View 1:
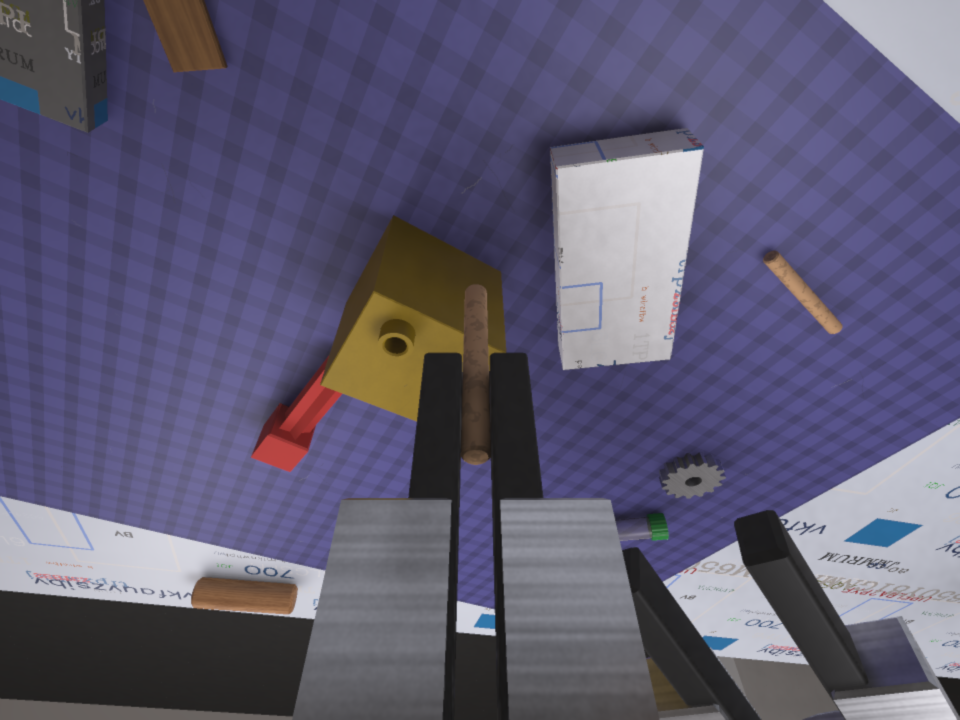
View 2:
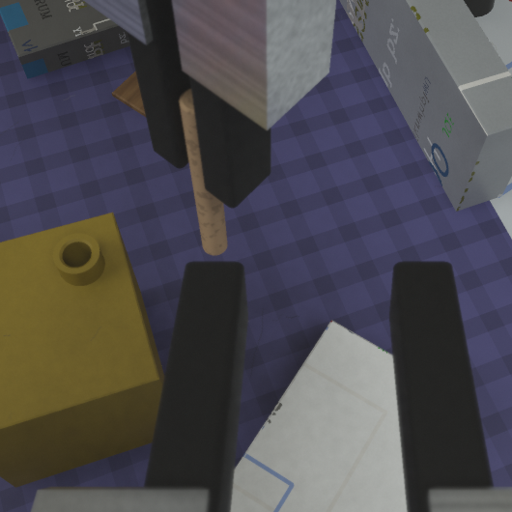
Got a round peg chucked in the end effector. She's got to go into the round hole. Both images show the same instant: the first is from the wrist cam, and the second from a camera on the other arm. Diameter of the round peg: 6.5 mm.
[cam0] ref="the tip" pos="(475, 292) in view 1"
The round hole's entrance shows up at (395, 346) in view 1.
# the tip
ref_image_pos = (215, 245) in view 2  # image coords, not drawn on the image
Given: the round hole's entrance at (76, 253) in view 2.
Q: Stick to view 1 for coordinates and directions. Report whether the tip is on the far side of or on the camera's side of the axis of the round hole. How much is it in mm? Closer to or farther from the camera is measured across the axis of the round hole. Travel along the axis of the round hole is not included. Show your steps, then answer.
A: View 1: tip at (475, 292), round hole at (395, 346)
View 2: tip at (215, 245), round hole at (76, 253)
Let g be the gap along the axis, d the offset away from view 1's camera, and s the offset to the right in view 1
s ≈ 23.3 mm
In view 1 it looks -20.0 mm out along the axis: 0.67 g + 0.74 d - 0.08 s = -20.0
In view 2 it looks 32.2 mm across the axis (right is positive): -0.97 d + 0.25 s = 32.2
Solving: g = 3.0 mm, d = -27.2 mm
Final answer: camera's side, 27.2 mm
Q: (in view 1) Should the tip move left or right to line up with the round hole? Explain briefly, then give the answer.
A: Tip at (475, 292), round hole at (395, 346)
Gap along the axis ≈ 2.8 mm
Pushed straight in, it lands at (475, 286)
Its miss has a component of 73.9 px right
Scale that way ≈ 3.18 px/mm
Offset = 73.9 / 3.18 = 23.2 mm
Final answer: left
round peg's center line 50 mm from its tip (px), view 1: (475, 422)
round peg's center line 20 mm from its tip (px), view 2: (209, 205)
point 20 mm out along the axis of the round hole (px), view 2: (57, 214)
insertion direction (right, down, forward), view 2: [-0.06, 0.46, 0.89]
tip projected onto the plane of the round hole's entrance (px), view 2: (215, 250)
